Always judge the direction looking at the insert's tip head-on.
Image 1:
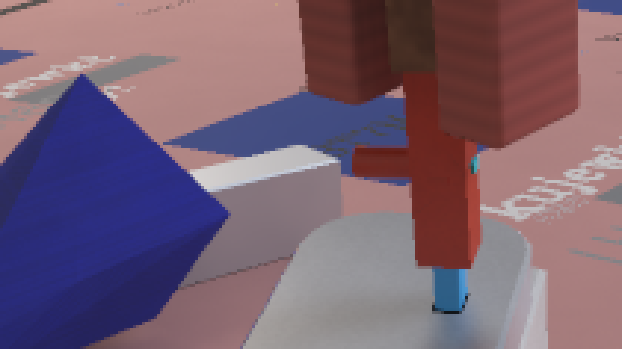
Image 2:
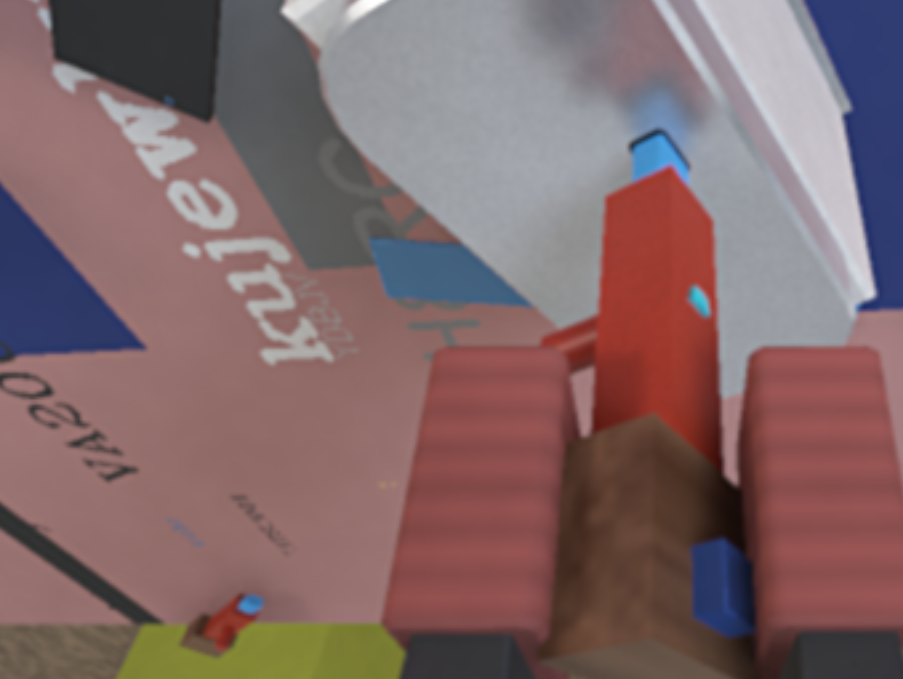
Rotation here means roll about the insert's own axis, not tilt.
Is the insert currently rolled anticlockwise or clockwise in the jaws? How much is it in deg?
Clockwise, 31°
